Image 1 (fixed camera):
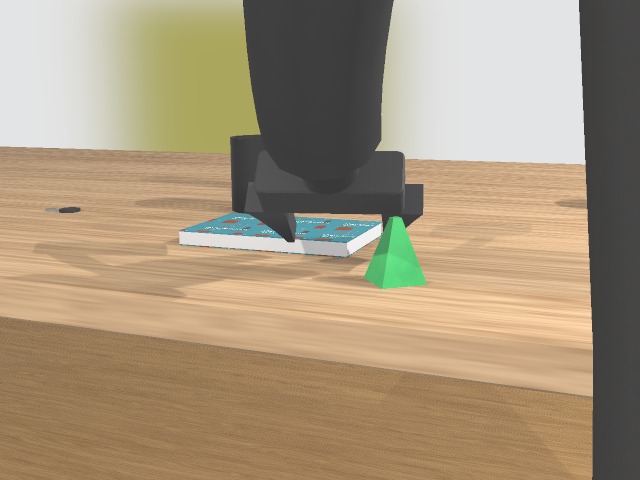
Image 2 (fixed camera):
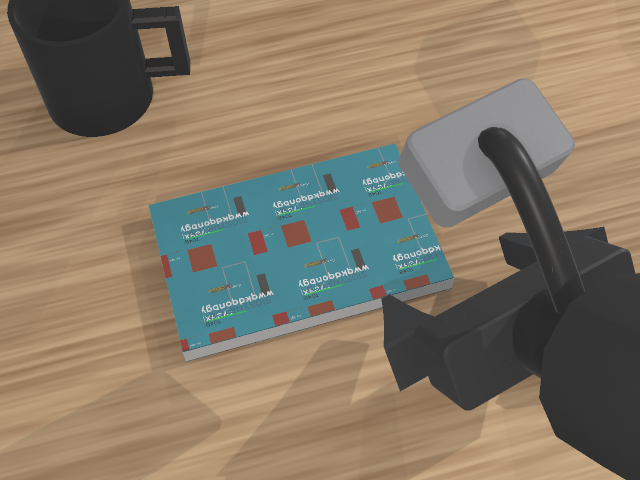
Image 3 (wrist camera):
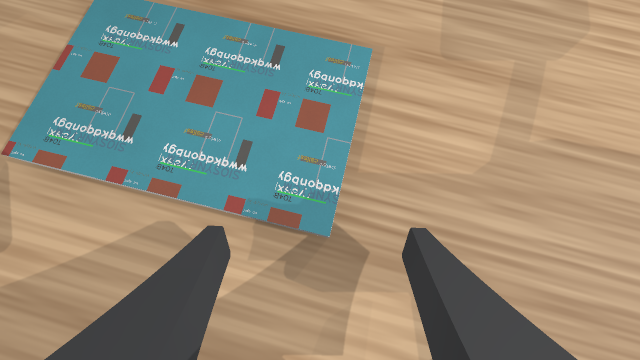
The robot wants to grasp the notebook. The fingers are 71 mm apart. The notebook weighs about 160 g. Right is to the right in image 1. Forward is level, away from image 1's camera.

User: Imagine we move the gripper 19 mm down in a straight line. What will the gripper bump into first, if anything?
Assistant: The pyramid
